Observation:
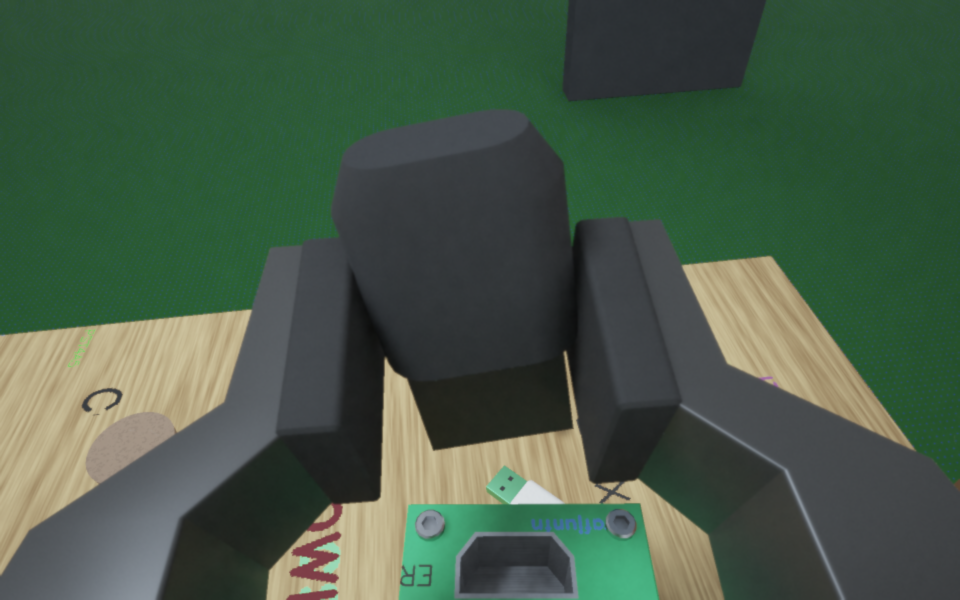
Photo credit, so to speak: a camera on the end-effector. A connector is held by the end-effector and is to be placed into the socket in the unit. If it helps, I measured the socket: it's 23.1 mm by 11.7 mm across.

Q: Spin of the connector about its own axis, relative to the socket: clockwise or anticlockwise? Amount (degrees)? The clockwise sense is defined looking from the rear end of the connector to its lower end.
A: anticlockwise, 4 degrees
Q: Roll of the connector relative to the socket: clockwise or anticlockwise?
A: anticlockwise
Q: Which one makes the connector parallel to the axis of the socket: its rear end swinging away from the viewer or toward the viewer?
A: toward
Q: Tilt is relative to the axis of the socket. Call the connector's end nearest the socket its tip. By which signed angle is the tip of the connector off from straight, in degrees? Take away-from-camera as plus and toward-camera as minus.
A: -6°
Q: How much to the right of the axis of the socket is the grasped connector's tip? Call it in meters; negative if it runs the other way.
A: -0.0030
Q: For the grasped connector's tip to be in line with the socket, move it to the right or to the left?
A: right
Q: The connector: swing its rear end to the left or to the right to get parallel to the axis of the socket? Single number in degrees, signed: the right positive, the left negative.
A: 9
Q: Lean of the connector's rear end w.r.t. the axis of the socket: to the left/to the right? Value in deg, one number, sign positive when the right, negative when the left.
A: -9
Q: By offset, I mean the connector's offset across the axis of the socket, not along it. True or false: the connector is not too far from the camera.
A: False
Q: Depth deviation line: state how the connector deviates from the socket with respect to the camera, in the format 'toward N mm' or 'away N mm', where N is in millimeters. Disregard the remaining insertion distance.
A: away 7.0 mm
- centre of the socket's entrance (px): (515, 563)
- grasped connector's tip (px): (500, 414)
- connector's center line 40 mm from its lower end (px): (449, 200)
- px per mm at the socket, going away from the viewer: 4.9
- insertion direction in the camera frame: [0.03, 0.71, 0.70]
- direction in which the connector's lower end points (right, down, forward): [0.18, 0.78, 0.61]
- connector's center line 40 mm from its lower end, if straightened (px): (498, 216)
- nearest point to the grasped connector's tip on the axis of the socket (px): (518, 452)
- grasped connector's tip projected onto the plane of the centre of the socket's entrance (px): (501, 530)
